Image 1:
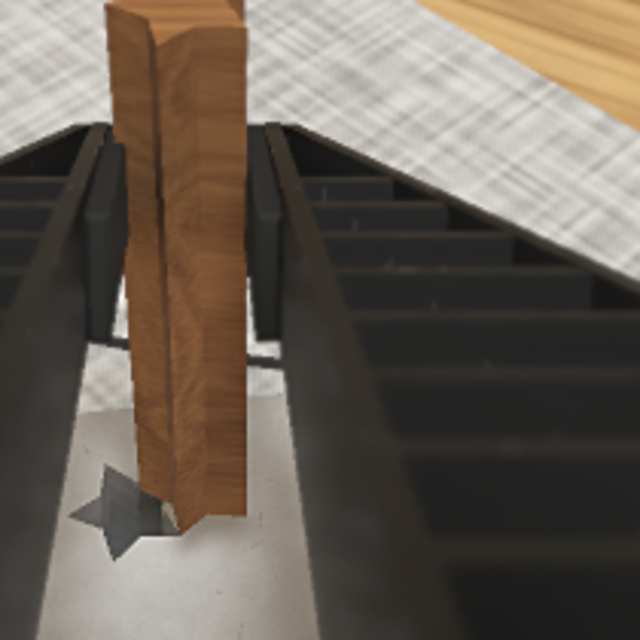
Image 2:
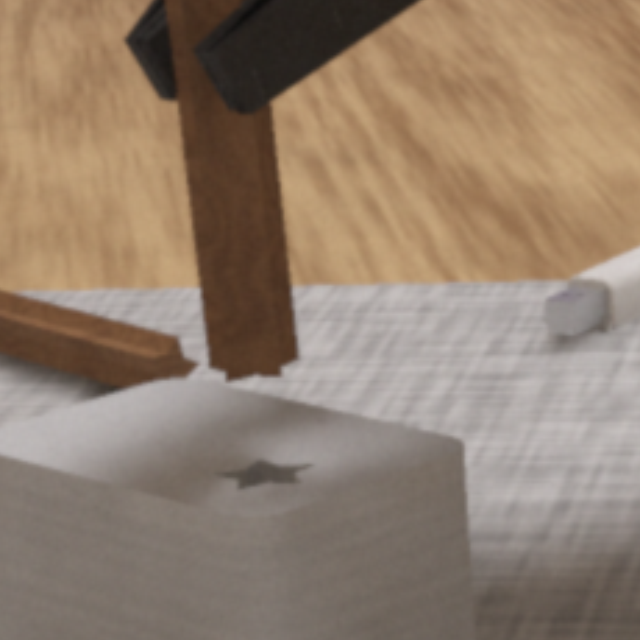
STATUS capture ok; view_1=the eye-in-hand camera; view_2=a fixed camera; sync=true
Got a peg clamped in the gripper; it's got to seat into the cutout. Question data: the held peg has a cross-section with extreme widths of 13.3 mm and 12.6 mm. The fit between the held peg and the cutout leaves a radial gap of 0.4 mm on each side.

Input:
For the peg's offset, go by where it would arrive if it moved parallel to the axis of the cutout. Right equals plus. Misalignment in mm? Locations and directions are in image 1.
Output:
8.8 mm

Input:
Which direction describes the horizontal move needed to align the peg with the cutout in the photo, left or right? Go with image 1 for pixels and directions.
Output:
Left

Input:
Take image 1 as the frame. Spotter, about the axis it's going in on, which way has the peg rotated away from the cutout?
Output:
Clockwise

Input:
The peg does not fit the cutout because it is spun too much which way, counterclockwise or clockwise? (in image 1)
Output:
clockwise

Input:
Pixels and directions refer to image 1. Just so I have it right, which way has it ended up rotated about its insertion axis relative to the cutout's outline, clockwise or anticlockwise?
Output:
Clockwise

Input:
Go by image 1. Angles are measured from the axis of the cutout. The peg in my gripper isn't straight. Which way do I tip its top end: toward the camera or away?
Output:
Toward the camera.

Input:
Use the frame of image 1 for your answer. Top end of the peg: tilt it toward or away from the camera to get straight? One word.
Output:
toward

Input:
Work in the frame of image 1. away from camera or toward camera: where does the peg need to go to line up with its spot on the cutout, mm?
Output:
away from camera, 6.2 mm

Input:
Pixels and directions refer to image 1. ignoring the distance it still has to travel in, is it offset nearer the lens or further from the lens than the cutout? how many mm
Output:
nearer the lens, 6.2 mm

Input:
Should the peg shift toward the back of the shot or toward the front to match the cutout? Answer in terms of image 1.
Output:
Toward the back
